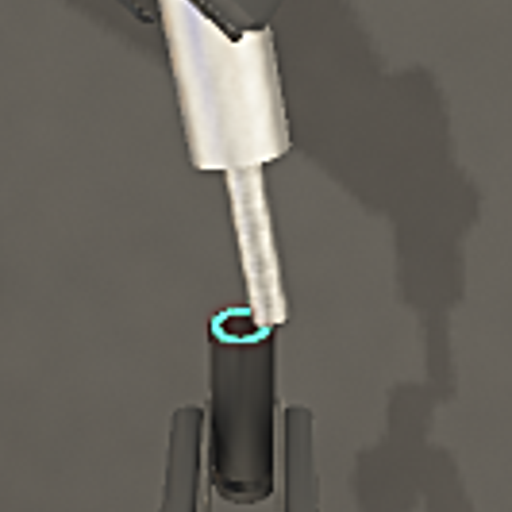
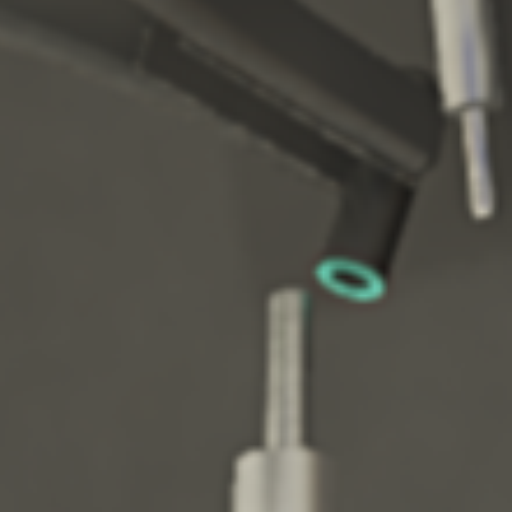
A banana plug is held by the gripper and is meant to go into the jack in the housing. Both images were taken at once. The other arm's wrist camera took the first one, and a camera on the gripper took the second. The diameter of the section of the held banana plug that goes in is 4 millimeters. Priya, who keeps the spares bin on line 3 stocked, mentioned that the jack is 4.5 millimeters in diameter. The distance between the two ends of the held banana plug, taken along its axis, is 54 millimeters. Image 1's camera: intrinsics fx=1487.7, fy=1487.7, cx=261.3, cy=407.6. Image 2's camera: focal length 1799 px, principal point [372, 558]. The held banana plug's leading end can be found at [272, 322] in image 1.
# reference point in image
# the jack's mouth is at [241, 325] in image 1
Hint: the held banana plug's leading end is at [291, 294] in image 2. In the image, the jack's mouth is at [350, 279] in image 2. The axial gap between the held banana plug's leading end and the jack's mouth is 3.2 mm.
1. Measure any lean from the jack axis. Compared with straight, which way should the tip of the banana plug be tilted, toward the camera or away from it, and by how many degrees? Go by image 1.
Away from the camera, 13°
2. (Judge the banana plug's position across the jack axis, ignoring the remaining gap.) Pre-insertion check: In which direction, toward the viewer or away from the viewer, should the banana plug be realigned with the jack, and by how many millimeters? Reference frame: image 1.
Away from the viewer, 3.9 mm
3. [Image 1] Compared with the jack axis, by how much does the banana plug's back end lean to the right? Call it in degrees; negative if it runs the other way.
-9
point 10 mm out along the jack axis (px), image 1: [239, 245]
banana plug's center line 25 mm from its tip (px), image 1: [227, 82]
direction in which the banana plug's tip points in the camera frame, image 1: [0.17, 0.89, 0.43]
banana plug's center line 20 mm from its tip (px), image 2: [287, 487]
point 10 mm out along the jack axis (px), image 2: [320, 369]
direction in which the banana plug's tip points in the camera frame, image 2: [0.00, -0.95, 0.31]
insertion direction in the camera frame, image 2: [0.28, -0.91, 0.32]
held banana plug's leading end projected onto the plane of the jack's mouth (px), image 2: [300, 266]
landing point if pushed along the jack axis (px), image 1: [272, 347]
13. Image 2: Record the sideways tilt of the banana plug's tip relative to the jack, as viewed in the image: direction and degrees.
Left, 16°
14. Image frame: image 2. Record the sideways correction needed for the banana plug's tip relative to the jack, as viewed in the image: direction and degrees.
Right, 16°
